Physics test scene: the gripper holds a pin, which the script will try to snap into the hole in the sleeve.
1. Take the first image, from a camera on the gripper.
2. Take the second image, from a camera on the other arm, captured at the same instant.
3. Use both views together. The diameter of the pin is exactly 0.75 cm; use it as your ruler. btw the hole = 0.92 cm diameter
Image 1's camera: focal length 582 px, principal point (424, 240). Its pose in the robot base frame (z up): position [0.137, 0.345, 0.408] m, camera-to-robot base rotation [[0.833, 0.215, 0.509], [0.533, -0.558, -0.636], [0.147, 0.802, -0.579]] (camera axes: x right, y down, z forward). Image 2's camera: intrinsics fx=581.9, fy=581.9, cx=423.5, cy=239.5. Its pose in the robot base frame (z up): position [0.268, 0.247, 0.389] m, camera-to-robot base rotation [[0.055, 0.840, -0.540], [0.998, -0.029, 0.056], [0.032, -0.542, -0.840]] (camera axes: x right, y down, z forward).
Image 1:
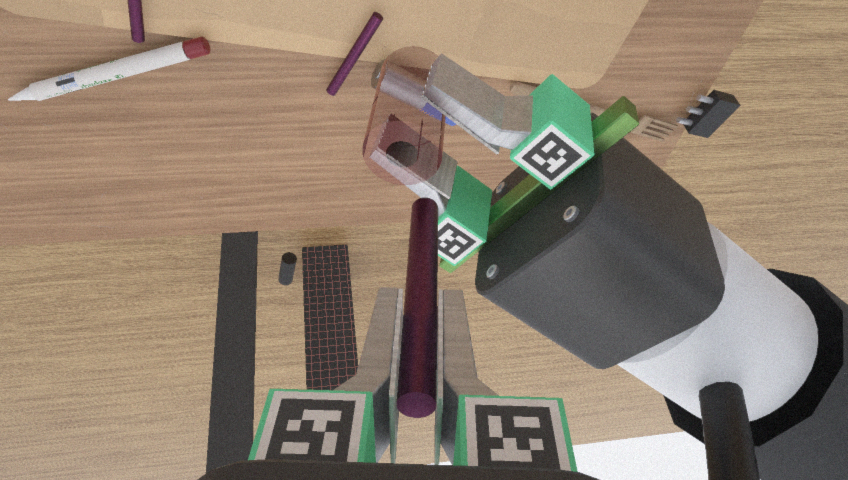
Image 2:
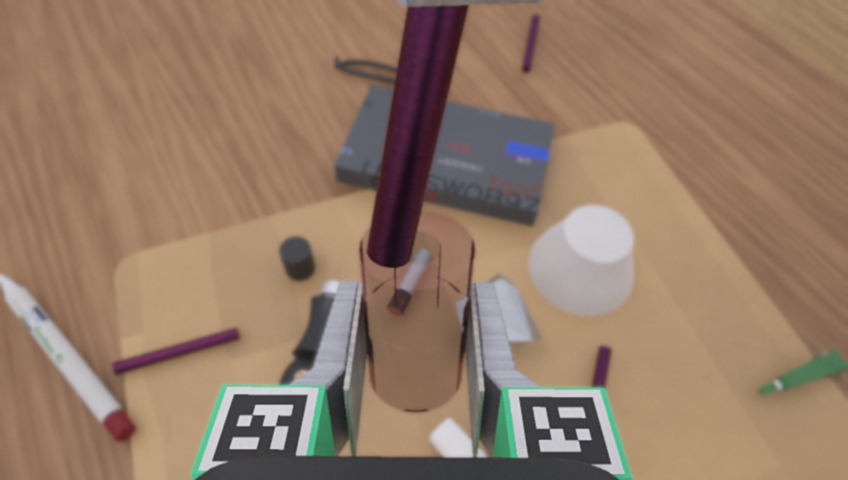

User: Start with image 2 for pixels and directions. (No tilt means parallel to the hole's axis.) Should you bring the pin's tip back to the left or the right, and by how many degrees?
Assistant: The right, 10°

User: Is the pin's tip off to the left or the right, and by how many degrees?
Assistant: The left, 10°

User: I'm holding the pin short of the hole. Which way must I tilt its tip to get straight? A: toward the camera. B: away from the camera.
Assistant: B

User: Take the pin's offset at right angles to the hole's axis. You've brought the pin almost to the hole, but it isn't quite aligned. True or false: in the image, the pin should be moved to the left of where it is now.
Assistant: False

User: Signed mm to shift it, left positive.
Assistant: -5.1 mm

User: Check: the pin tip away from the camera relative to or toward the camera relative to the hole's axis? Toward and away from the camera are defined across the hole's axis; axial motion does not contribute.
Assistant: toward

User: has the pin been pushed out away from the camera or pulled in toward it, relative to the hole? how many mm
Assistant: pulled in toward the camera, 12.0 mm

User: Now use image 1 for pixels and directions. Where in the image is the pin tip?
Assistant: (424, 208)

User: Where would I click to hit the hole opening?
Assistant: (402, 154)

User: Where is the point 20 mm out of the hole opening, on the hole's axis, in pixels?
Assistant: (394, 203)

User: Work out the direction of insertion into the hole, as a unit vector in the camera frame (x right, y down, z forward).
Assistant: [0.07, -0.72, 0.69]

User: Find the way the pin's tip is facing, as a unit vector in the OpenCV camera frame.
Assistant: [0.03, -0.59, 0.81]

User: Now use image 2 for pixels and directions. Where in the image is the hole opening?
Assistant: (417, 247)

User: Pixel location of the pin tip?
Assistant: (388, 252)

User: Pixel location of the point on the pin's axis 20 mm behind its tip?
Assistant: (409, 148)

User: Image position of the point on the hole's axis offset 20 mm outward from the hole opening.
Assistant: (418, 160)

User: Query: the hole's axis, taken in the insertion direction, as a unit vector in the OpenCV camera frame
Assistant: [-0.02, 0.74, 0.67]

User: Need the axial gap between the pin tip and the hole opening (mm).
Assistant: 9.9

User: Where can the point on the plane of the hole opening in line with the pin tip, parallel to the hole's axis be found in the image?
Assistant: (390, 293)

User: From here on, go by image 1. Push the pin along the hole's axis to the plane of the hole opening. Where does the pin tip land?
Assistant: (427, 185)

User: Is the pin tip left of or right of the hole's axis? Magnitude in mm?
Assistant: 8.3 mm right

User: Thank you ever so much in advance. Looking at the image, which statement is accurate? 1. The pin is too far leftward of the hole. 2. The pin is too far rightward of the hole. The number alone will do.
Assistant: 2
